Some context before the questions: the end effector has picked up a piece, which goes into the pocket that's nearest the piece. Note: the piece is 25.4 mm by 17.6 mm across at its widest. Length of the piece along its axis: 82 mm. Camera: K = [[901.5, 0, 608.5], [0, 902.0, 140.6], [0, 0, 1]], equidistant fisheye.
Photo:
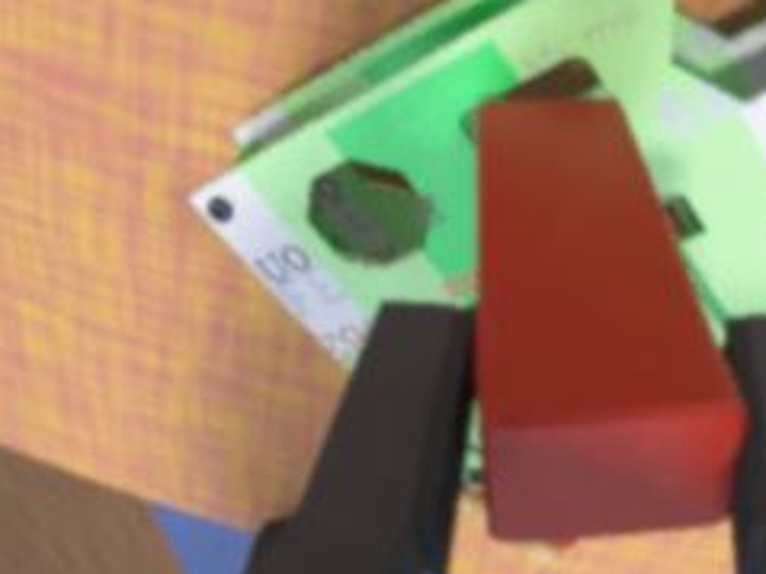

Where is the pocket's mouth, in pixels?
[544, 126]
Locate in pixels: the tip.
[549, 145]
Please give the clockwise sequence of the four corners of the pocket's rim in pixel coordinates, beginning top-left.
[452, 117], [582, 50], [637, 135], [510, 195]
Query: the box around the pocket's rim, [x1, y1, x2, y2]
[452, 50, 637, 195]
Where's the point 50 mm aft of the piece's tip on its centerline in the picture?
[579, 305]
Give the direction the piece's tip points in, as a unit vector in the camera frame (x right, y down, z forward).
[-0.13, -0.40, 0.91]
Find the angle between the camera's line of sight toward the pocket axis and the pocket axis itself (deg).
31°
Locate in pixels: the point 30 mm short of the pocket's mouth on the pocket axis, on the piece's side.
[529, 226]
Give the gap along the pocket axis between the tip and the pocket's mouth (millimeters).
6 mm
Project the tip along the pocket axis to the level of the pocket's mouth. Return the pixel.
[552, 128]
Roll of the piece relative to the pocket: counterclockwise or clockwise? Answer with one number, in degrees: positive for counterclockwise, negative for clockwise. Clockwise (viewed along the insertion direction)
-31
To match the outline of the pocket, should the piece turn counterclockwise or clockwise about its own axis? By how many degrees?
counterclockwise, 31°
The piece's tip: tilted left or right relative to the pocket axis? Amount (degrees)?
left, 7°
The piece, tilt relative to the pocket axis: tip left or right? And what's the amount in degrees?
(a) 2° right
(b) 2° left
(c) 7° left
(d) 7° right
c
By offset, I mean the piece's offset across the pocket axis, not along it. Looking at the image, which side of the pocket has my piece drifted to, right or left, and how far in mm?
Right, 1 mm
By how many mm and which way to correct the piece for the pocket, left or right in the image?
1 mm left
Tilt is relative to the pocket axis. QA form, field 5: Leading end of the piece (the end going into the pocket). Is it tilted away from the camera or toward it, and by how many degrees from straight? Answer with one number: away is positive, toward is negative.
9°
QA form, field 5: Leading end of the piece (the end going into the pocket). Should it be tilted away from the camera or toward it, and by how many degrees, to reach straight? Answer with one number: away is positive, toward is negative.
-9°
